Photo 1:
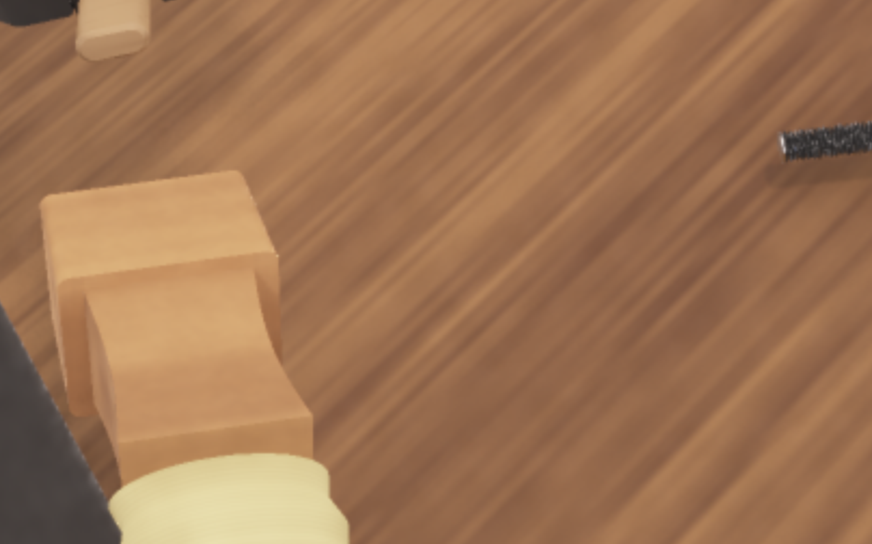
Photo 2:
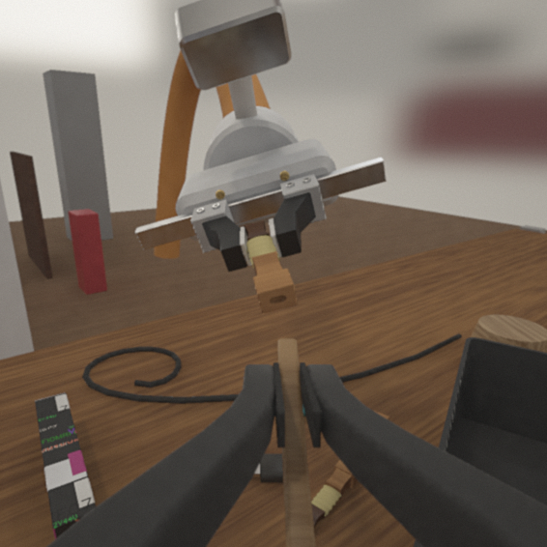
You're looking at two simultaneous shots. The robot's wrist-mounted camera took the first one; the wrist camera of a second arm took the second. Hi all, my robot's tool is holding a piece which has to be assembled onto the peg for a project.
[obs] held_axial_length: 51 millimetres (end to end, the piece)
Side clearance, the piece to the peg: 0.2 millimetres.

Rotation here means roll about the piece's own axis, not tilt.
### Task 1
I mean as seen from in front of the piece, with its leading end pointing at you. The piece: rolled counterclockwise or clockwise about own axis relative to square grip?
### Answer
Clockwise
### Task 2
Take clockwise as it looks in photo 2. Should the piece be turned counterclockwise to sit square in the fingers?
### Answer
Yes
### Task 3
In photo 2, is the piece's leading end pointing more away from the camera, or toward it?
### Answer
Toward
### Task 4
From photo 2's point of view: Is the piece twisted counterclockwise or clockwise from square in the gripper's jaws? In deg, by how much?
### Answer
Clockwise, 5.3 deg
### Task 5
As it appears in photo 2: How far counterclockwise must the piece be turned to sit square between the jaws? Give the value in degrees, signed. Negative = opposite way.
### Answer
5.3
